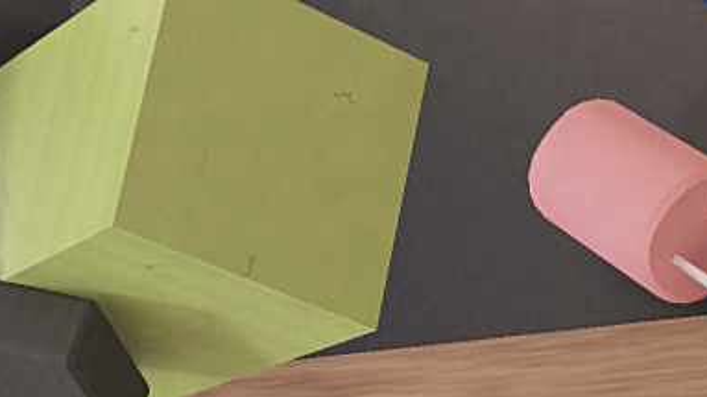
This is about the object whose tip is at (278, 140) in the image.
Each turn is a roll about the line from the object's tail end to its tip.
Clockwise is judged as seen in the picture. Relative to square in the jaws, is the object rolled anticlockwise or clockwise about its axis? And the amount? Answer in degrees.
Anticlockwise, 9 degrees
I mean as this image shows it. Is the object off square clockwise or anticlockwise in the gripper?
Anticlockwise
